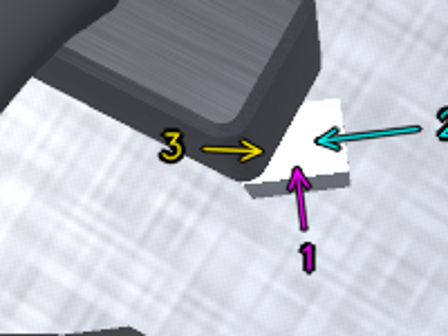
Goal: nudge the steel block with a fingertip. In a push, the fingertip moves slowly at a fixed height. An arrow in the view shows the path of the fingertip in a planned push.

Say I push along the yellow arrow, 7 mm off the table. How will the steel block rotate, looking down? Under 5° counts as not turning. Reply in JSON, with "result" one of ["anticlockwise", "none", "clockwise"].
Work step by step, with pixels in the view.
The push goes from (203, 148) to (260, 151).
In the view, it goes mostly right.
The center of mass is at (294, 150). Projected to the push's height, it's at (295, 154).
The push's line passes through the center of mass.
Pushing right, through the center of mass, slides it with almost no turn.
Answer: {"result": "none"}
